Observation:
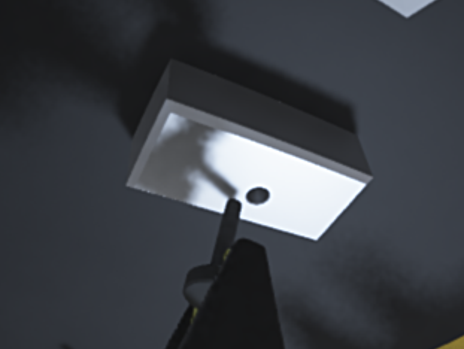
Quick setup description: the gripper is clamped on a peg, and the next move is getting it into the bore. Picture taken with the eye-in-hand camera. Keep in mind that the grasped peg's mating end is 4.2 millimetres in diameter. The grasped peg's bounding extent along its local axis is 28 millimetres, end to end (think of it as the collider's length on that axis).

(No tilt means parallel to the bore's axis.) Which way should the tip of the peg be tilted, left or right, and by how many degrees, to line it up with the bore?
Left, 14.3 degrees
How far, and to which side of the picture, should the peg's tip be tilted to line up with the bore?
14.3° to the left
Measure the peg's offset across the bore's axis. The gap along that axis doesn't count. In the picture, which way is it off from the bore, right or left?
left
